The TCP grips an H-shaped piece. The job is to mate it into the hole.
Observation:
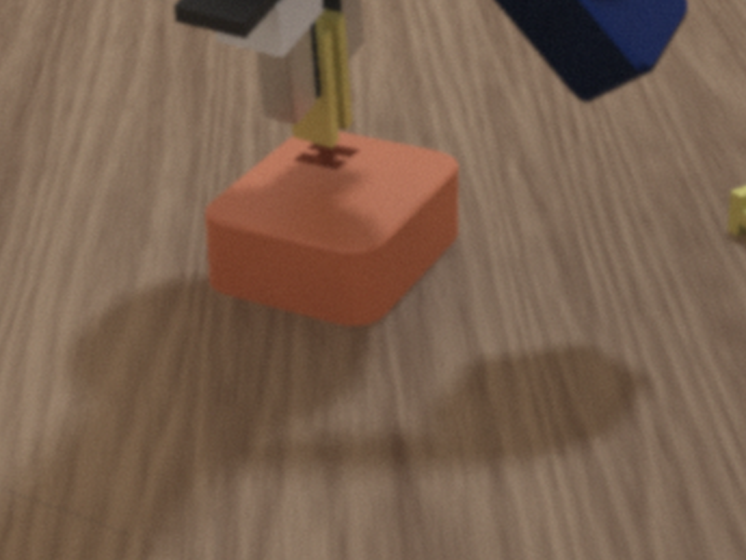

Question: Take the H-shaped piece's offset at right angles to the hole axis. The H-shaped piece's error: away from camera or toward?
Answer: Toward the camera.

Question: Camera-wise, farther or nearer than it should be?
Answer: Nearer

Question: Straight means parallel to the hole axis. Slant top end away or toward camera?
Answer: away

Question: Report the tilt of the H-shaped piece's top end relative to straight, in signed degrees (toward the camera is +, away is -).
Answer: +13°
